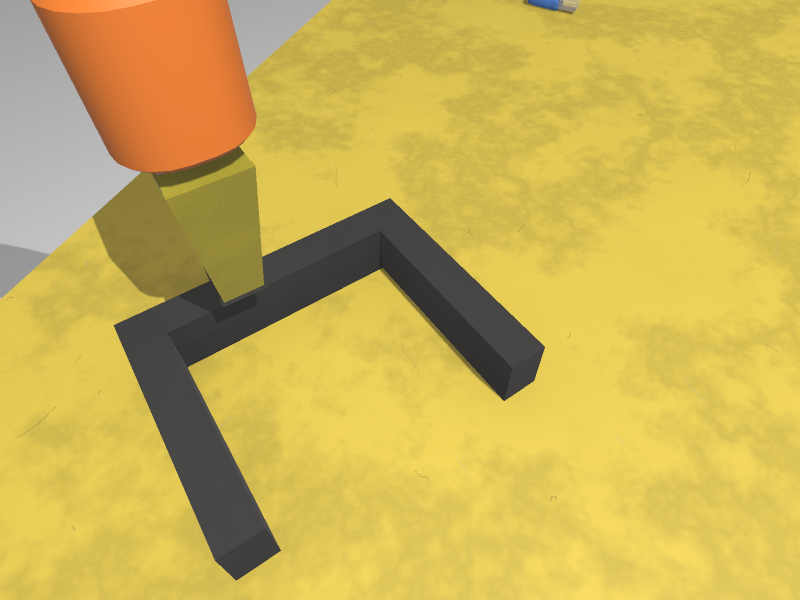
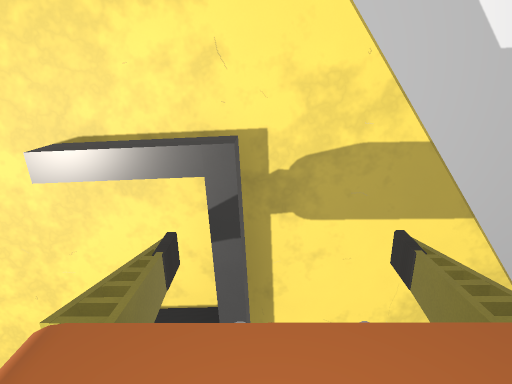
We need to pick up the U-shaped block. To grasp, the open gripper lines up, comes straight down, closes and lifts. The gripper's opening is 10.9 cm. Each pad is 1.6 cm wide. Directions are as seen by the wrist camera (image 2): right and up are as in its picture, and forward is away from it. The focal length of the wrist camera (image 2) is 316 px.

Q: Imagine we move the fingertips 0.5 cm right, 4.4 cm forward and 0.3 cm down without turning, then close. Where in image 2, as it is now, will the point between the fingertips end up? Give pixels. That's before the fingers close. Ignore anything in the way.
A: [286, 240]

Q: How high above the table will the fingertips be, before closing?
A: 0.5 cm

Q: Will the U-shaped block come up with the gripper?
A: Yes
